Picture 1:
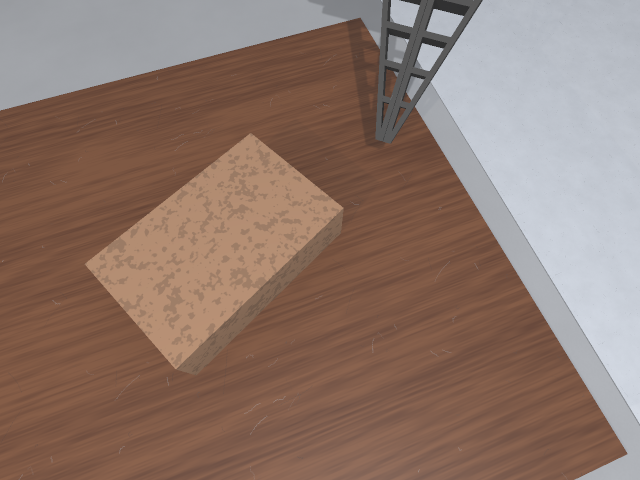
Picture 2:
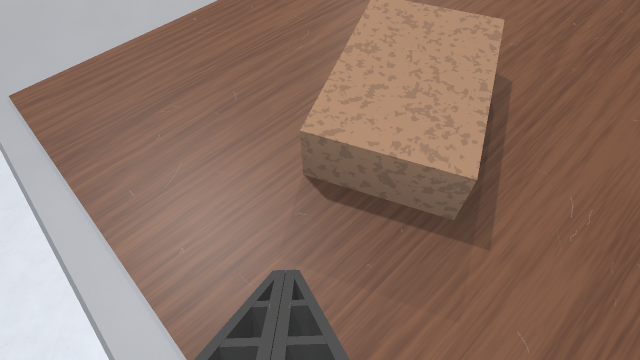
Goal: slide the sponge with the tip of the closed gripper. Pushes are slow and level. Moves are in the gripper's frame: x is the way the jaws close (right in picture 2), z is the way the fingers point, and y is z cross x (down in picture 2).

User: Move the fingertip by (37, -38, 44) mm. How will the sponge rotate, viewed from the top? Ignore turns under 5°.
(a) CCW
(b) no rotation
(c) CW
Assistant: b

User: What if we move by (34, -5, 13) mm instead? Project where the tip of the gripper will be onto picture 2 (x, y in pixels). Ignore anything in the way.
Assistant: (388, 246)

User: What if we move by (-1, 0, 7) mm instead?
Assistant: (284, 271)
